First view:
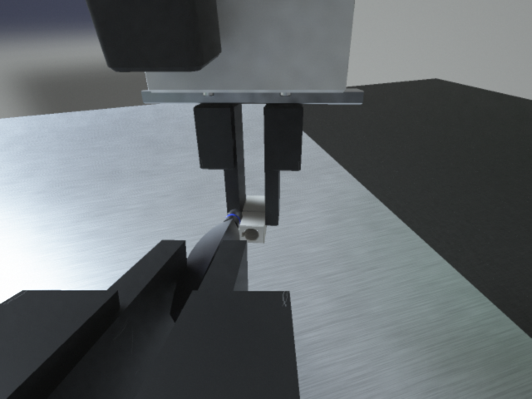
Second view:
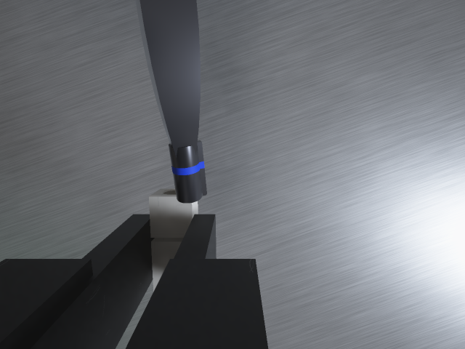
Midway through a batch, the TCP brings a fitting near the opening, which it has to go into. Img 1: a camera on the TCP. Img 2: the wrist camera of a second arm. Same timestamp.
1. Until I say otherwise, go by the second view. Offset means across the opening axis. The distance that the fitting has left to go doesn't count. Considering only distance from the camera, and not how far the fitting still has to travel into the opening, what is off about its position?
It is too close to the camera
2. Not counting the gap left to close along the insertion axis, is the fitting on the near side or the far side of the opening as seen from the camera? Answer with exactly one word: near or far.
near
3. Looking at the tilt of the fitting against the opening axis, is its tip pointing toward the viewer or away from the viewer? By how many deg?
13° away
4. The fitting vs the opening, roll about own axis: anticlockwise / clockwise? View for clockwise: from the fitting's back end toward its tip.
Anticlockwise
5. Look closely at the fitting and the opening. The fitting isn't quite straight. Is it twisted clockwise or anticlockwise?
anticlockwise
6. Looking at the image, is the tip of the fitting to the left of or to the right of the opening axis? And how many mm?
4.6 mm right
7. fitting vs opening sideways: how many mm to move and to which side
4.6 mm, left
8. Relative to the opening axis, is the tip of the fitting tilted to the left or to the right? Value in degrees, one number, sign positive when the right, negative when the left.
6
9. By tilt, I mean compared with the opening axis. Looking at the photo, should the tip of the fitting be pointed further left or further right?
It should be pointed further left.
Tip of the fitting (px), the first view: [235, 216]
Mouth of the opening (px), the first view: [251, 234]
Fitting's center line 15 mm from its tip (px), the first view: [230, 226]
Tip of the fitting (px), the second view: [189, 197]
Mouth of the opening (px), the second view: [174, 191]
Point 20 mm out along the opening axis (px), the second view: [172, 133]
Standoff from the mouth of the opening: 1.1 mm
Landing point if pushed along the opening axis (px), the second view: [189, 200]
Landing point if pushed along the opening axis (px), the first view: [235, 214]
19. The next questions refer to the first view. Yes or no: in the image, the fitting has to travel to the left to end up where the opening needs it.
No
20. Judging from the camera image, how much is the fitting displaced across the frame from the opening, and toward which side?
10.7 mm toward the left
